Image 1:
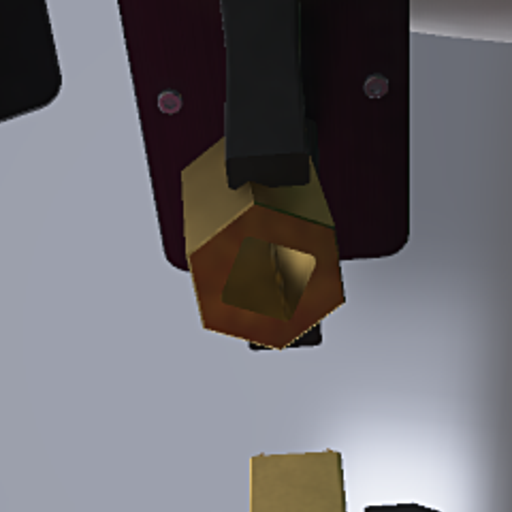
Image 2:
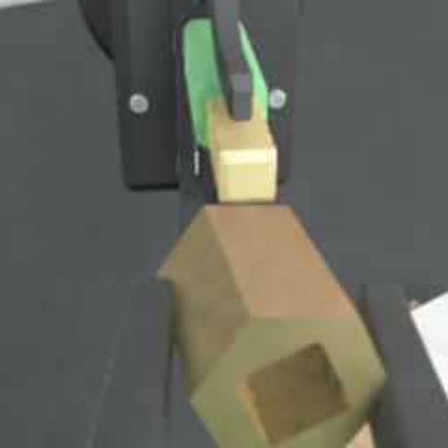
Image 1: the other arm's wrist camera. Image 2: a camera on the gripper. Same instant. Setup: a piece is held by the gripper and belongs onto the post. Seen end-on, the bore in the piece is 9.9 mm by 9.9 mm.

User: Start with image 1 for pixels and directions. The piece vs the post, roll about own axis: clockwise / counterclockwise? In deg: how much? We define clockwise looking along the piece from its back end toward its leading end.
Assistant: 25° counterclockwise
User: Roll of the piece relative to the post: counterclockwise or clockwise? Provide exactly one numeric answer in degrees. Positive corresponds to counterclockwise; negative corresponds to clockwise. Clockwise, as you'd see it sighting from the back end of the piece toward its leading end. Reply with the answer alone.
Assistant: +25
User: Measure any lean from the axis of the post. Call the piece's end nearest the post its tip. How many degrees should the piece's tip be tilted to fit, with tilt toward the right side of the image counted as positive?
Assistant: -5°
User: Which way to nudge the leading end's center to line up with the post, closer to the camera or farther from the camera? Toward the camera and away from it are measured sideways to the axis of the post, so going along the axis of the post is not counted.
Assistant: Farther
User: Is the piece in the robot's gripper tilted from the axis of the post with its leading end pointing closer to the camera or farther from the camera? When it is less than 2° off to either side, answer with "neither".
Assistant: Closer
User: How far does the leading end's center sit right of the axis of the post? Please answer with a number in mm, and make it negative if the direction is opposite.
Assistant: -2.5
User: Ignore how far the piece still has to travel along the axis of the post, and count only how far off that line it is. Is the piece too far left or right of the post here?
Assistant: left
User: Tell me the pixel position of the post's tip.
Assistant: (296, 477)
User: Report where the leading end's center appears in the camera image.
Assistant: (268, 279)
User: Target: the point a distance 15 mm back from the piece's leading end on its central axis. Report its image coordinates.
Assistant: (258, 231)
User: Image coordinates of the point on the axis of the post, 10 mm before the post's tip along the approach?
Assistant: (294, 417)
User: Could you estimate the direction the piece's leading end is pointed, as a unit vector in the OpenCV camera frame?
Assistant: [0.14, 0.50, -0.86]
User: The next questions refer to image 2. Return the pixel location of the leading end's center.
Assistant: (238, 270)
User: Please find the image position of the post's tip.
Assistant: (248, 180)
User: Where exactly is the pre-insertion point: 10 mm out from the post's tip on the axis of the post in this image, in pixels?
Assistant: (256, 208)
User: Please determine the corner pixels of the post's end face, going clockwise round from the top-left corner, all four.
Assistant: (225, 159), (272, 158), (271, 200), (225, 202)
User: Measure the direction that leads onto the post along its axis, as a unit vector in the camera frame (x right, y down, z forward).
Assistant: [-0.08, -0.56, 0.82]
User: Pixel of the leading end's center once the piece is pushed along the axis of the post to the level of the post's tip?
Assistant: (218, 168)
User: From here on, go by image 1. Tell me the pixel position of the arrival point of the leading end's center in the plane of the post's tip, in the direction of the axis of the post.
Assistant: (271, 443)
